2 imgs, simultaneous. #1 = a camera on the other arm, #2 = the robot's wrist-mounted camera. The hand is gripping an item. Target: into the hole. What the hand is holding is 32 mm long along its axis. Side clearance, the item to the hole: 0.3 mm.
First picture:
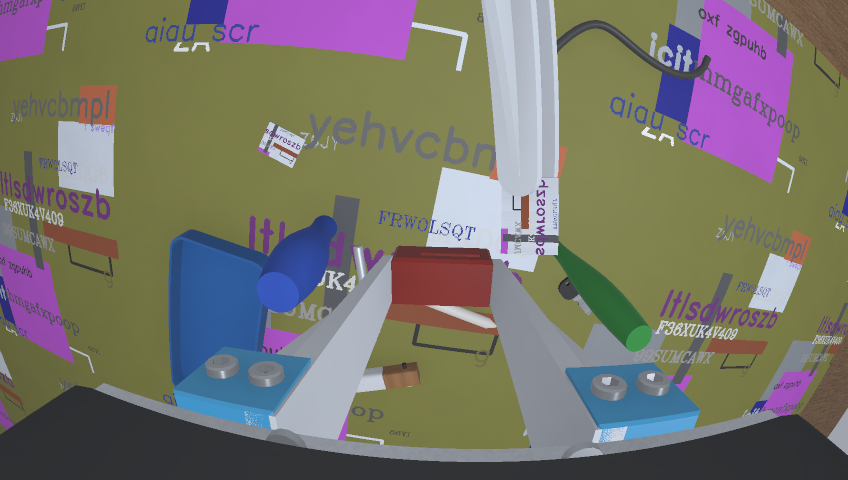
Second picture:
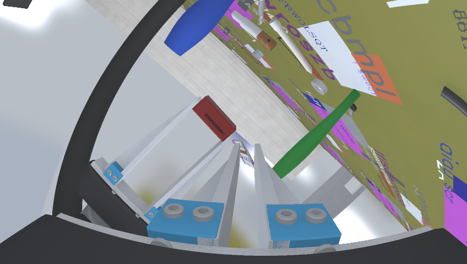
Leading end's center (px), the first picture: (529, 254)
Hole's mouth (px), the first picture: (450, 254)
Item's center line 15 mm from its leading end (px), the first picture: (530, 218)
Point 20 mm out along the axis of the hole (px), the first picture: (452, 207)
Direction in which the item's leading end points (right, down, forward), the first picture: [-0.03, 1.00, 0.00]
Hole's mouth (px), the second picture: (214, 124)
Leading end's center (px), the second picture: (238, 151)
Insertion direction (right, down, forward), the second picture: [0.03, -0.23, 0.97]
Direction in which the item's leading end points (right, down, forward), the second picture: [-0.22, 0.00, 0.98]
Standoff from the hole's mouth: 0.0014 m
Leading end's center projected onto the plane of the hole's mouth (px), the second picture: (238, 150)
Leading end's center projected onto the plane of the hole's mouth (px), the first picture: (528, 257)

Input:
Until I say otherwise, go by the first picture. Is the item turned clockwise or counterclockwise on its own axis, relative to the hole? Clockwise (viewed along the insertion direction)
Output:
Clockwise

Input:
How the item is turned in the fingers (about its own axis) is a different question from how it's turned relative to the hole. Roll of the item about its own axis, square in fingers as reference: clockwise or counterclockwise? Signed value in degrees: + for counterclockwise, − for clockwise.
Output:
+29

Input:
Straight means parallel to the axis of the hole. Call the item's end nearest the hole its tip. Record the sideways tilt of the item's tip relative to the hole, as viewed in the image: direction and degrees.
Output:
Right, 3°

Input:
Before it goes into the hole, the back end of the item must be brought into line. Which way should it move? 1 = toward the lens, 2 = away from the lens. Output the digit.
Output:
1

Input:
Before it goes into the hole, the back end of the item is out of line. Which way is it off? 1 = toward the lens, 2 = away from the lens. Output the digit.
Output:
2

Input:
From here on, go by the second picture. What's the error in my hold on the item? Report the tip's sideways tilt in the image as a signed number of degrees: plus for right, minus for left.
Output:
-14°

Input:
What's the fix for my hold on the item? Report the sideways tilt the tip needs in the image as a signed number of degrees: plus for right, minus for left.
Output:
14°
